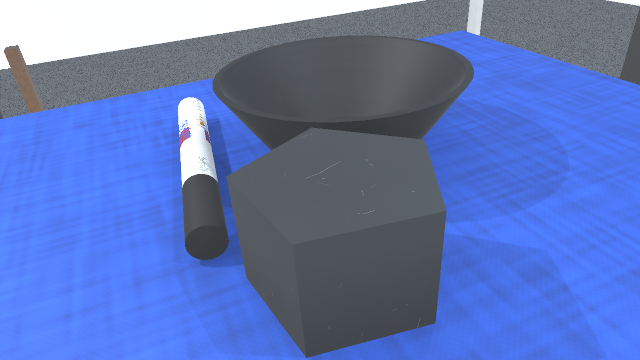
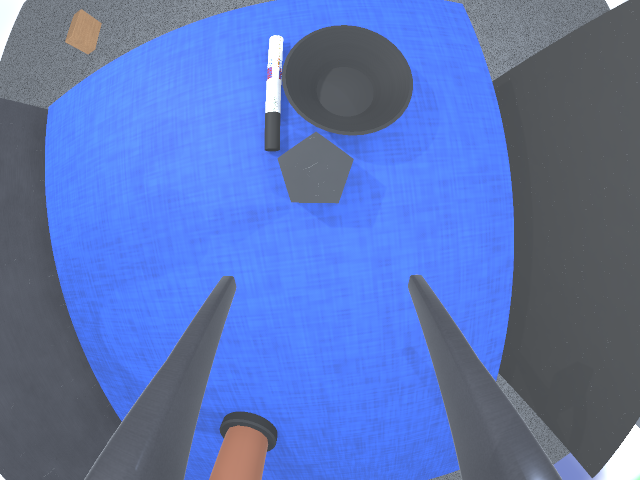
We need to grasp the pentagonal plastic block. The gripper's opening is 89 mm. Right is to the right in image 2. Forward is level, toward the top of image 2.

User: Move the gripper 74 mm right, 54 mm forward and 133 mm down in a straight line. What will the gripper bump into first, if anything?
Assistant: The pentagonal plastic block
